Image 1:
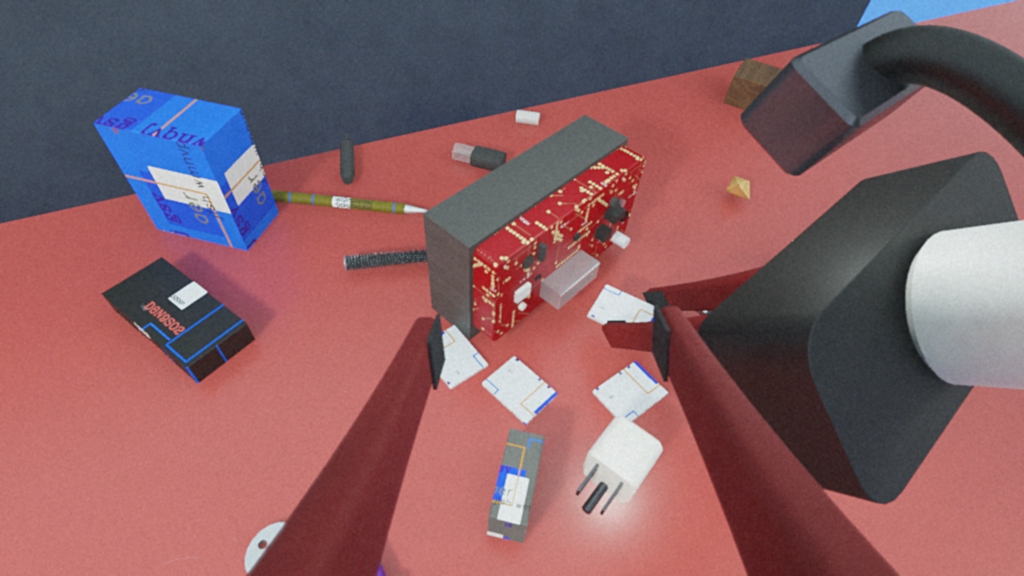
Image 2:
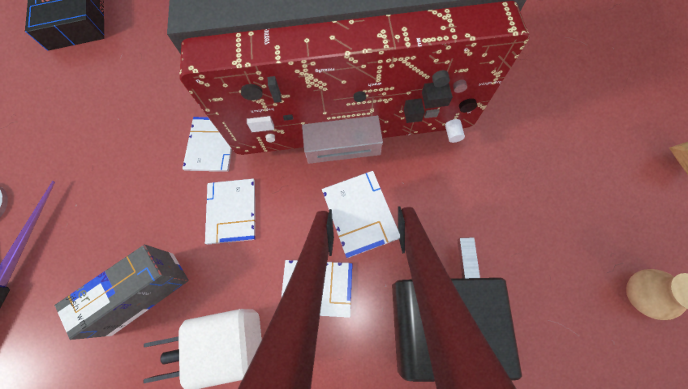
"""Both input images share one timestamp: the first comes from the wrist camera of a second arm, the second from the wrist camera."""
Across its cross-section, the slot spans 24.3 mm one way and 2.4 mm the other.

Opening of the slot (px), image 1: (579, 286)
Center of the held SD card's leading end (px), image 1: (596, 300)
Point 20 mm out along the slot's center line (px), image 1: (608, 306)
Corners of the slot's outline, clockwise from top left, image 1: (565, 296), (593, 273), (592, 276), (565, 299)
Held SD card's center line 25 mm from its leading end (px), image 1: (639, 320)
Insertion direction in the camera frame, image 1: [-0.73, -0.55, 0.41]
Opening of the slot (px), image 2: (344, 153)
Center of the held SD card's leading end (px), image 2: (347, 180)
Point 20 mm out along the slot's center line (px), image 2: (349, 195)
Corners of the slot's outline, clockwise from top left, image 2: (317, 155), (371, 149), (370, 151), (317, 158)
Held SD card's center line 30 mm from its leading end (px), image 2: (372, 243)
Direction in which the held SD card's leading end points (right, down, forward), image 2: [-0.34, -0.89, 0.32]
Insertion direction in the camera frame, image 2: [-0.12, -0.94, 0.33]
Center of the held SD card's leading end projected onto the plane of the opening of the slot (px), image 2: (344, 155)
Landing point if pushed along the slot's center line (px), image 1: (579, 287)

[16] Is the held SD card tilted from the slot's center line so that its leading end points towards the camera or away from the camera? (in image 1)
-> Towards

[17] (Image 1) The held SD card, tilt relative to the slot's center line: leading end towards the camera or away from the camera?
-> Towards

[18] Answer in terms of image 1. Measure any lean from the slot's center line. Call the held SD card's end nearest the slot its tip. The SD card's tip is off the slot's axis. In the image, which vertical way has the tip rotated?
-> Down

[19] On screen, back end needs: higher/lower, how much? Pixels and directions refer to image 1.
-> Lower, 10.1°

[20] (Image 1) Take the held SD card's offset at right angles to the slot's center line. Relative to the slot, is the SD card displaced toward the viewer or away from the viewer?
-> Away from the viewer

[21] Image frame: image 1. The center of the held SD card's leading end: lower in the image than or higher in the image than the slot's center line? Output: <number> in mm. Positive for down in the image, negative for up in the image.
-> 0.9

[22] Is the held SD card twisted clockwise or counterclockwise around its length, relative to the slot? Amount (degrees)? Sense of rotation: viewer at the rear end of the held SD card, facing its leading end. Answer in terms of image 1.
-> Counterclockwise, 2.3°
